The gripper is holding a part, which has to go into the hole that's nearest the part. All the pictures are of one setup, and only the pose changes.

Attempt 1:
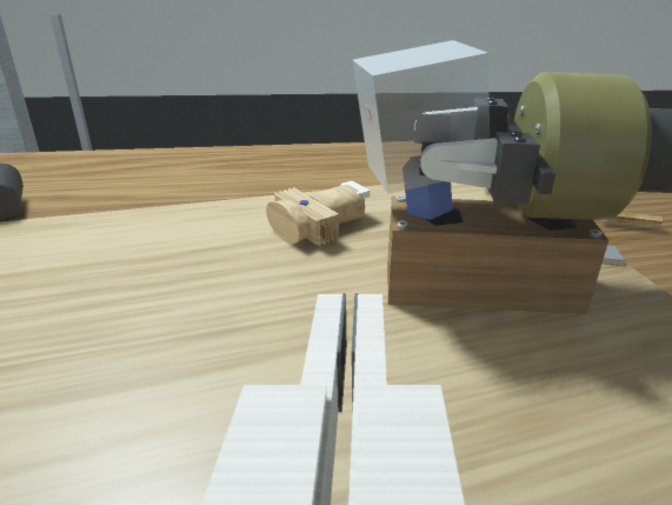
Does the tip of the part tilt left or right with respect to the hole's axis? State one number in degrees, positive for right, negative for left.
9.6
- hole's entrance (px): [441, 214]

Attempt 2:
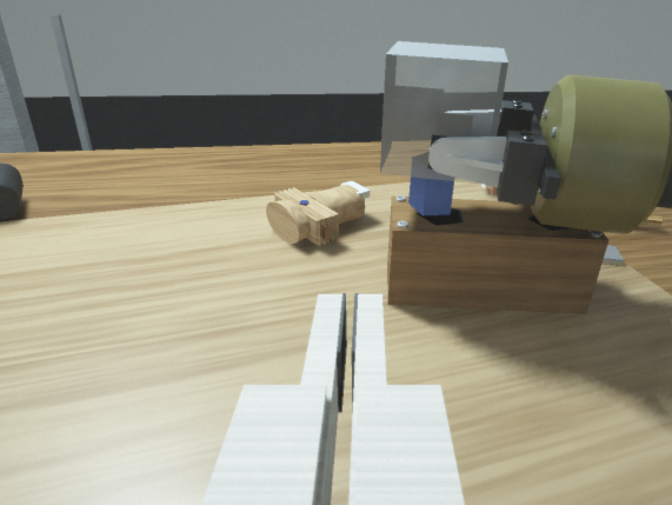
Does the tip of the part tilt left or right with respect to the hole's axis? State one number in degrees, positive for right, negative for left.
0.0
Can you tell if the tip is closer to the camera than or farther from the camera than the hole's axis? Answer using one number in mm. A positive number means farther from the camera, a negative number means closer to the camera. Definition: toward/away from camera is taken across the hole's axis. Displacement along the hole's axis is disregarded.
-1.1
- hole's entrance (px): [441, 214]

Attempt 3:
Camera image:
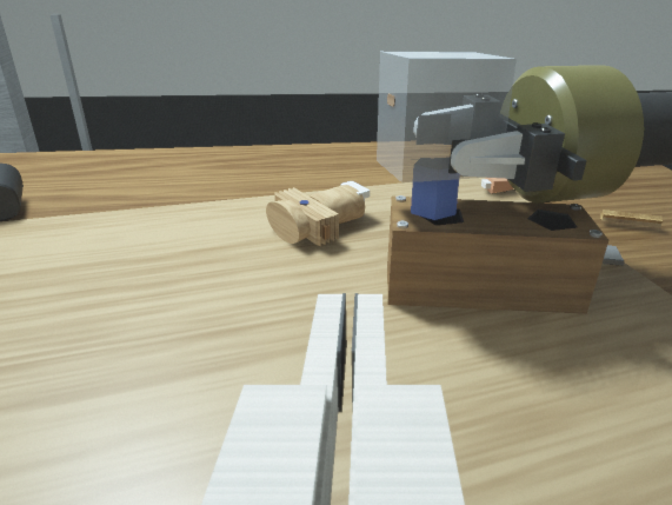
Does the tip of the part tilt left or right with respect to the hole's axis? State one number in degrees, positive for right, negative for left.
1.4
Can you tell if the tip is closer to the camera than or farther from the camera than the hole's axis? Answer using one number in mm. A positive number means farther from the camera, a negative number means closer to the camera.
-1.6
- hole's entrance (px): [441, 214]

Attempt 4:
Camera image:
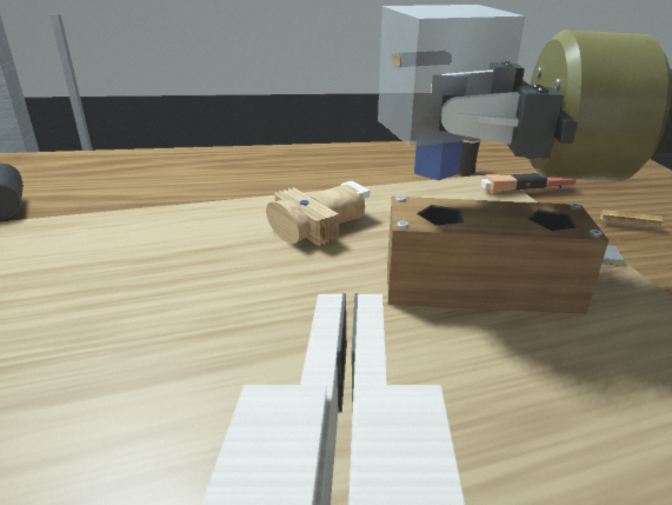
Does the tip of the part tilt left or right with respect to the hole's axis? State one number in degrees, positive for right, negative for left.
0.2
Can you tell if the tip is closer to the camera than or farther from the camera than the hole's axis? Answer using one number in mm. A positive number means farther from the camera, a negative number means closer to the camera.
9.8
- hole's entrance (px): [441, 214]

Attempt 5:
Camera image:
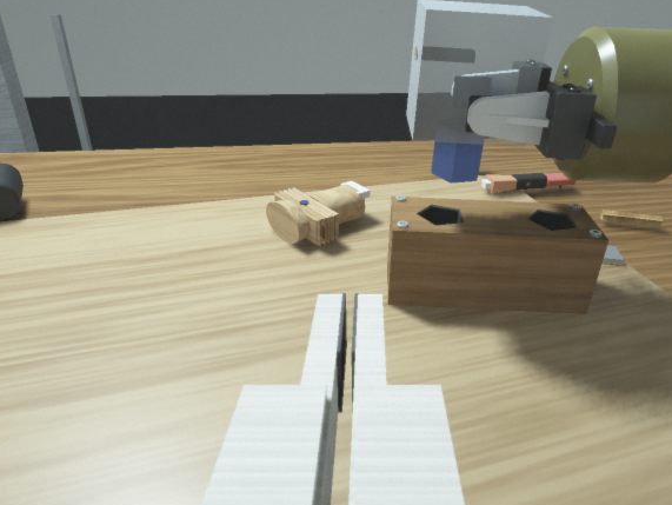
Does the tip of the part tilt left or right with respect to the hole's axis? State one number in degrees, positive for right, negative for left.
-1.4
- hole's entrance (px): [441, 214]

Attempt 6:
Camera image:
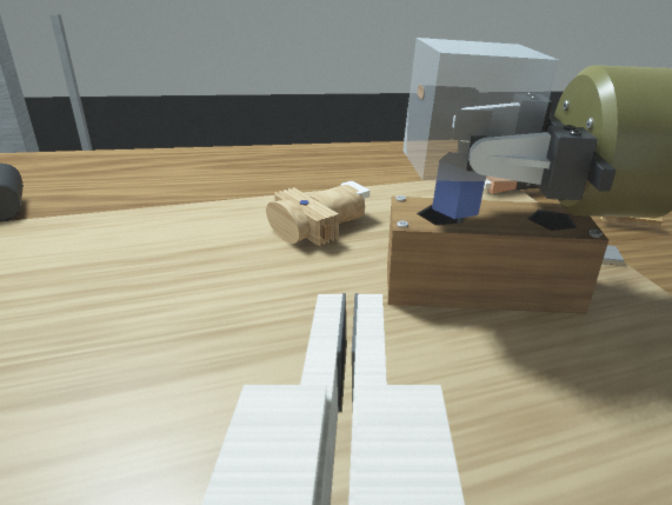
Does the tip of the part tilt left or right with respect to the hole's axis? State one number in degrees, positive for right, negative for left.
-2.4
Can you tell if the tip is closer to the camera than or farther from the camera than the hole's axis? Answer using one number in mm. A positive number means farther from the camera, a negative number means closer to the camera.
-7.5
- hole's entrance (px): [441, 214]

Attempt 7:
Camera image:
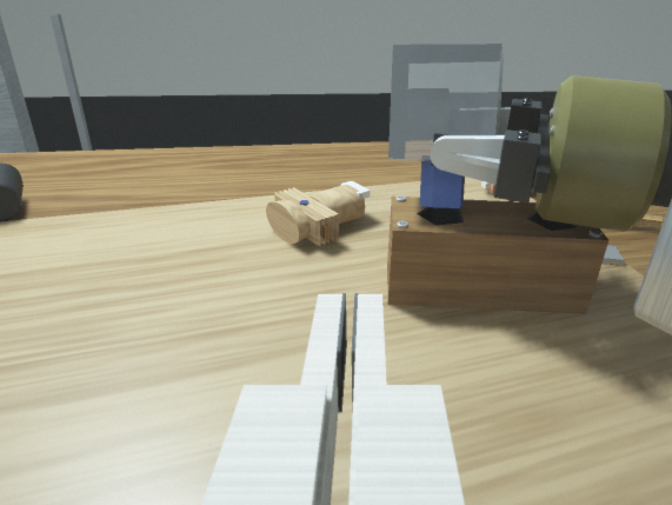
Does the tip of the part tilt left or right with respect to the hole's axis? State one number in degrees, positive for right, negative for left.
3.6
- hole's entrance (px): [441, 214]

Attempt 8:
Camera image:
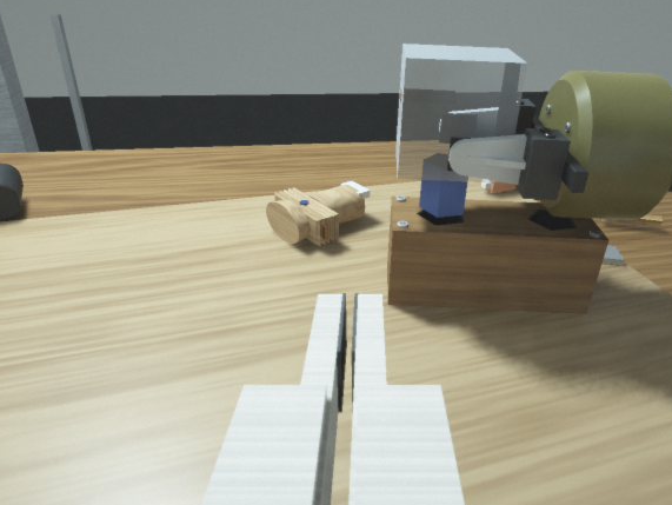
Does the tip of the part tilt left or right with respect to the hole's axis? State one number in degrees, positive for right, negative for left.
0.0
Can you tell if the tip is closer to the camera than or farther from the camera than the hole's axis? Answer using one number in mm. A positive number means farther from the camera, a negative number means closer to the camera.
0.0
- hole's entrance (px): [441, 214]
